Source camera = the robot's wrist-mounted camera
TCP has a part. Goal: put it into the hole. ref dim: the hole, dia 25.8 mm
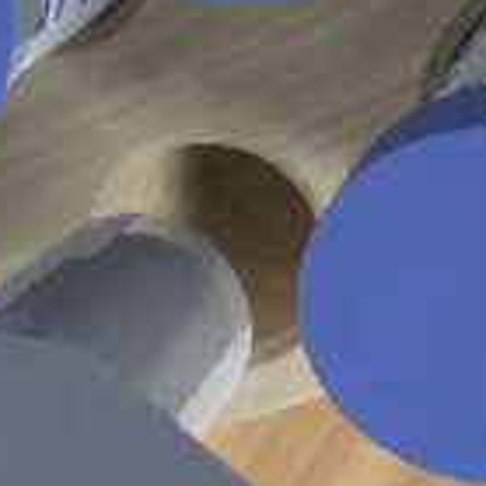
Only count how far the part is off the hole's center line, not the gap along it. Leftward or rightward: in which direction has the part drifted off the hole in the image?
Leftward
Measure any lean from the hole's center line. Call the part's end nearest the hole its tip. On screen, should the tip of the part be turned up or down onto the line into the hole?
up
